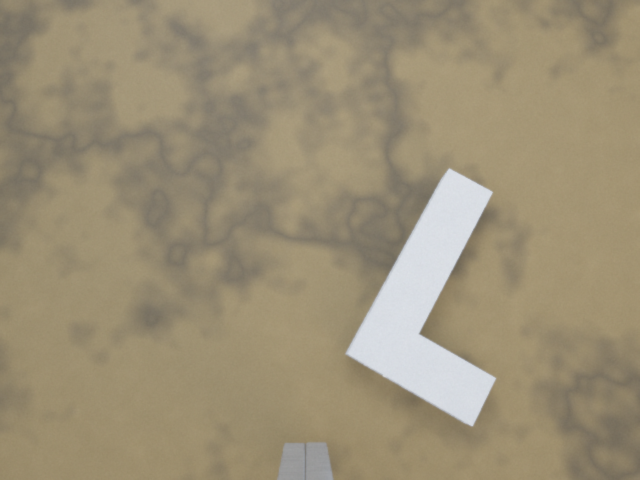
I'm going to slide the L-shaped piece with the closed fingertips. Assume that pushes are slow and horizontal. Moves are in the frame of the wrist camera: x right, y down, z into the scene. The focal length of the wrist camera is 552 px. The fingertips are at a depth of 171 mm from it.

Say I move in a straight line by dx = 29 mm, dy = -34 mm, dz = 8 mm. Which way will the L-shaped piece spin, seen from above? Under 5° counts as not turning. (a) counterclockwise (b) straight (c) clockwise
b

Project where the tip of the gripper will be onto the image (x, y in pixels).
(393, 345)

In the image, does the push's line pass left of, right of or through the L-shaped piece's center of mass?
Through it
